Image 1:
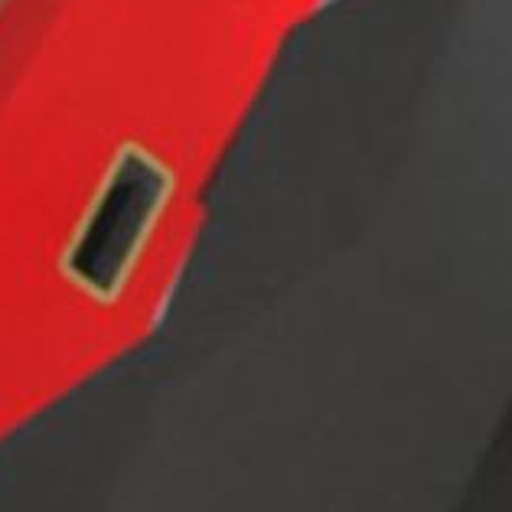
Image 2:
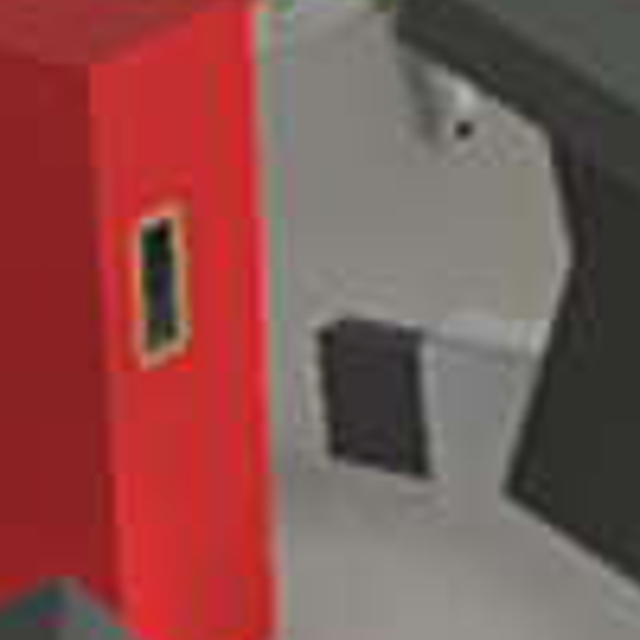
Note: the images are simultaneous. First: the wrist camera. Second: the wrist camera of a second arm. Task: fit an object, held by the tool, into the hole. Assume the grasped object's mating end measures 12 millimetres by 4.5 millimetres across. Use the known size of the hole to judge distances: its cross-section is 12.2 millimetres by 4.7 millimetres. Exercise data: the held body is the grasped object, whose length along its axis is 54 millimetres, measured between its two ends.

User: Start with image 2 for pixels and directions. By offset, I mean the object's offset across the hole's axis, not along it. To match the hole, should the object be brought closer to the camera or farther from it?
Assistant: Closer
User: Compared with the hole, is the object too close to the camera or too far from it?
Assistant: Too far
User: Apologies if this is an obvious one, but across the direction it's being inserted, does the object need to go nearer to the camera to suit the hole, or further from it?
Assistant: nearer
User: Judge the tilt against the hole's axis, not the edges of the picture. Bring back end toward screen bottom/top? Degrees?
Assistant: Toward screen bottom, 5°
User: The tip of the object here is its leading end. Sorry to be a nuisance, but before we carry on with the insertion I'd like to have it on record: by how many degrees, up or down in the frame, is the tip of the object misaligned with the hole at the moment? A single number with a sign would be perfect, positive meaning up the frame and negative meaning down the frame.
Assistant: -5°
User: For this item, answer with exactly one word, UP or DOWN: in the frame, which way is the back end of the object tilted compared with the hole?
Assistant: UP
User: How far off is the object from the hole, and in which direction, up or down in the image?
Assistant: 3.8 mm down
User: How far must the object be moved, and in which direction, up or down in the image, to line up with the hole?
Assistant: 3.8 mm up
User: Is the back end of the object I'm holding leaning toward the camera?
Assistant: Yes.
